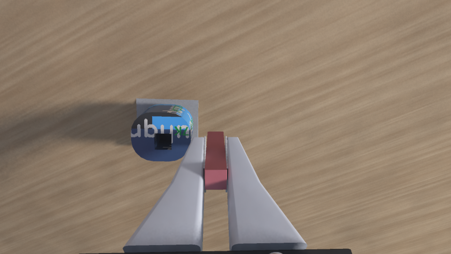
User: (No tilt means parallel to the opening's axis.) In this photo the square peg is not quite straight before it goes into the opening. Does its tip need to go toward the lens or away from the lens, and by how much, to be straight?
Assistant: Away from the lens, 4°
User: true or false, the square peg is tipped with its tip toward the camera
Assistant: true
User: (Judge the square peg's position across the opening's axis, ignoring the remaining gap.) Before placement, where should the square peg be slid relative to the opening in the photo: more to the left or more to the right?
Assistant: It should be slid more to the left.
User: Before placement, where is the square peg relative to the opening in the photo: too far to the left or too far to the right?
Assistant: It's too far to the right.
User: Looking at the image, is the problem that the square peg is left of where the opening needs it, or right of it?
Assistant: It's right of it.
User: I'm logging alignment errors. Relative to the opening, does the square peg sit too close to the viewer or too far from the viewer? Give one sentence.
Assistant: It sits too close to the viewer.
